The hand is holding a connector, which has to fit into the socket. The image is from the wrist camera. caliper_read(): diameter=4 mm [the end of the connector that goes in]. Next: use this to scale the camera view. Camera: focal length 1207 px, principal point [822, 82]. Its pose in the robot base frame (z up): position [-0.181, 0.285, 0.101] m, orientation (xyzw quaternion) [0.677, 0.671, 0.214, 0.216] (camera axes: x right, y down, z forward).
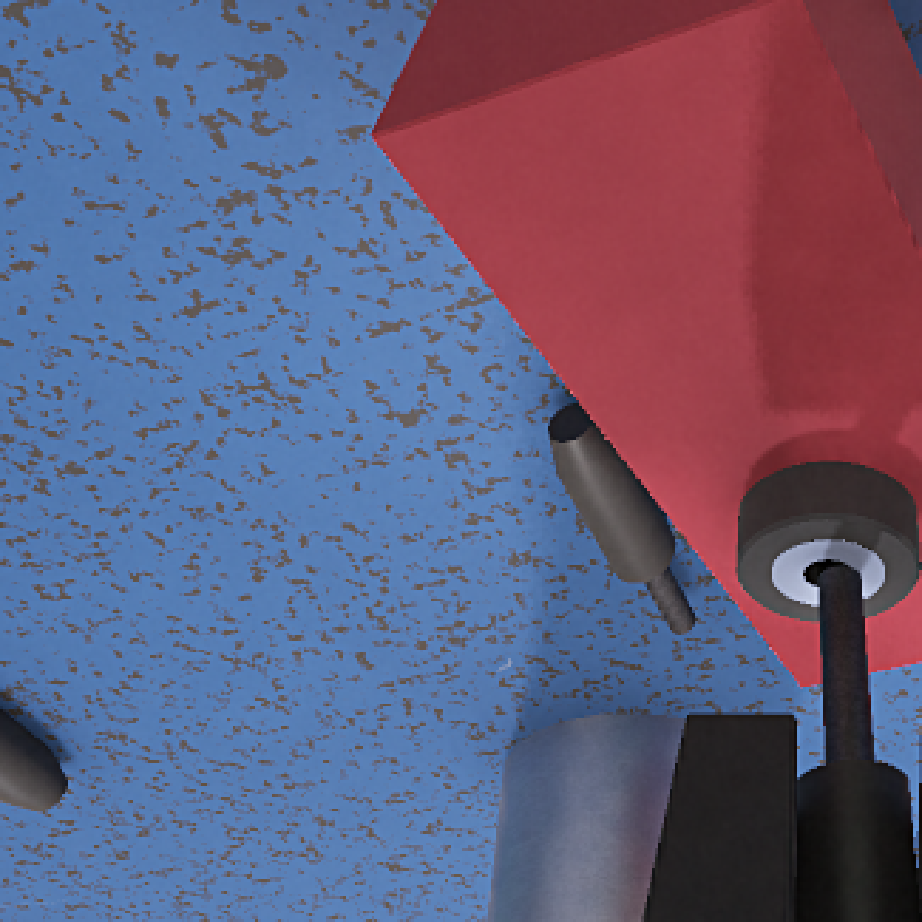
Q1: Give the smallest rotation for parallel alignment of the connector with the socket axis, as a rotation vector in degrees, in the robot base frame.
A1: [2, -2, 0]
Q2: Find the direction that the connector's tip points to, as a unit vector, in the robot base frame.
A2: [-0.04, -0.04, -1.00]
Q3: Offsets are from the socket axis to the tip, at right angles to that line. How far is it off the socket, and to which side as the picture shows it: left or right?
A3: 1.0 mm to the right
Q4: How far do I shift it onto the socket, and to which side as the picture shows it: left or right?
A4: 1.0 mm to the left
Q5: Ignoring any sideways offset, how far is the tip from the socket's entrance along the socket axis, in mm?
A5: 0.2 mm
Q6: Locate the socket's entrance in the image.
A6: [828, 573]
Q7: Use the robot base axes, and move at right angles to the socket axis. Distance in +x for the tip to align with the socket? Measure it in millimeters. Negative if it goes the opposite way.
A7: 0.5
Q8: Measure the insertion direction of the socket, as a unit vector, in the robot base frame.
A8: [0.00, 0.00, -1.00]
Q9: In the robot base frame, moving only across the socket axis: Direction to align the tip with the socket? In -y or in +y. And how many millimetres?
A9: 1.0 mm -y
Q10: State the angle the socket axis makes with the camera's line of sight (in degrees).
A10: 58
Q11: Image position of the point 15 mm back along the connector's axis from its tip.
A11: [849, 746]
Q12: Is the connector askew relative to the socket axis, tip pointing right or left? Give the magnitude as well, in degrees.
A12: 2° left
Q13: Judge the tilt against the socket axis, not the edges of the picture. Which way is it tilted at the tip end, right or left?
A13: left
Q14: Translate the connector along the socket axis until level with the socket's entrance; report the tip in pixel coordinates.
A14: [839, 570]
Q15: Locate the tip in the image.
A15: [839, 572]
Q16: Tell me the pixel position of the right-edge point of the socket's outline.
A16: [853, 573]
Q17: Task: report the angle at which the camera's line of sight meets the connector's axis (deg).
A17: 60
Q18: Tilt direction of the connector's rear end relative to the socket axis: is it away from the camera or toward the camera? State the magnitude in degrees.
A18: 2° away
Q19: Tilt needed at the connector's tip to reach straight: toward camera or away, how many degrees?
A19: Away, 2°
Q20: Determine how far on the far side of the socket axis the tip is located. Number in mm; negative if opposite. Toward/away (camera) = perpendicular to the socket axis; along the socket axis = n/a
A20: -0.5
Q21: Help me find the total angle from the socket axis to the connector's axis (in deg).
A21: 3
